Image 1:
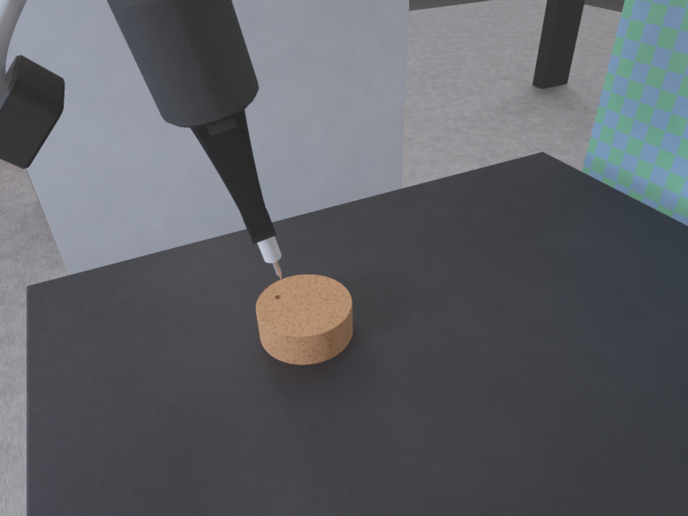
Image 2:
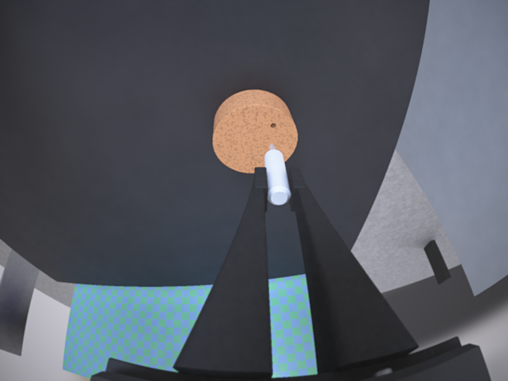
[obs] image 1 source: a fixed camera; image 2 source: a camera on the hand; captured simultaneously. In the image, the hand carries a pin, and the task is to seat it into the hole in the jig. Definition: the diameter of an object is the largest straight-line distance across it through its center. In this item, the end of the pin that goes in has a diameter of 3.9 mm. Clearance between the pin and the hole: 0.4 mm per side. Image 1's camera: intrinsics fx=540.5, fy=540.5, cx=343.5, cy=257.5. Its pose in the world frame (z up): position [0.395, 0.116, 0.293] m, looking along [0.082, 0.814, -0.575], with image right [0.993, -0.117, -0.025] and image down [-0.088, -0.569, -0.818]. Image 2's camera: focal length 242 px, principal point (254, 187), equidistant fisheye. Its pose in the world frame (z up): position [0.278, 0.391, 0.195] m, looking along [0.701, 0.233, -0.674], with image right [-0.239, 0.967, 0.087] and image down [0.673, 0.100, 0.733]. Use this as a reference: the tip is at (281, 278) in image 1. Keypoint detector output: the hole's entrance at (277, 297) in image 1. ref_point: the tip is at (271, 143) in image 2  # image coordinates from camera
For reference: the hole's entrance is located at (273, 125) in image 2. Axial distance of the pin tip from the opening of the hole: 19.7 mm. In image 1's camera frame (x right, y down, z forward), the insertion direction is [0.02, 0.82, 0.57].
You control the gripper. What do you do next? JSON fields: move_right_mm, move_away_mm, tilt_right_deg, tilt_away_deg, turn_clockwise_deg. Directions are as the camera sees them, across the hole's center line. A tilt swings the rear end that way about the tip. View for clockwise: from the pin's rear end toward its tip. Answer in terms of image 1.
{"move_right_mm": -4.2, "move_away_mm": 3.3, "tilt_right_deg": 11, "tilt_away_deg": 7, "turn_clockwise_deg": 0}
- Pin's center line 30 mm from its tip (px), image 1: (270, 250)
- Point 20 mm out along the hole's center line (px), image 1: (275, 276)
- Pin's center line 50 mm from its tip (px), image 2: (276, 179)
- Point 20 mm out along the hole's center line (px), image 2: (277, 139)
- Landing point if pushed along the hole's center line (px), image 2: (268, 129)
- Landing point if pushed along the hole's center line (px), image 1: (283, 299)
